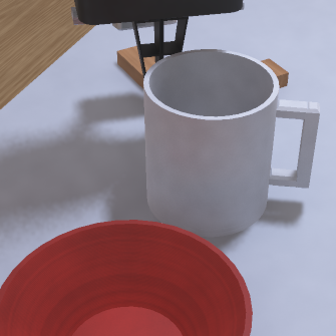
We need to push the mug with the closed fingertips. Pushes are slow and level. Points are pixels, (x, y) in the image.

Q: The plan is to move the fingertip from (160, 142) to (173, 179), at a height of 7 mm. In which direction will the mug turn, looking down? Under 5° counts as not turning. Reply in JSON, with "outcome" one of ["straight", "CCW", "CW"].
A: {"outcome": "CCW"}

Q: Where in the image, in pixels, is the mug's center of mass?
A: (217, 151)

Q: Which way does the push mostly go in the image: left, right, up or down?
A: down
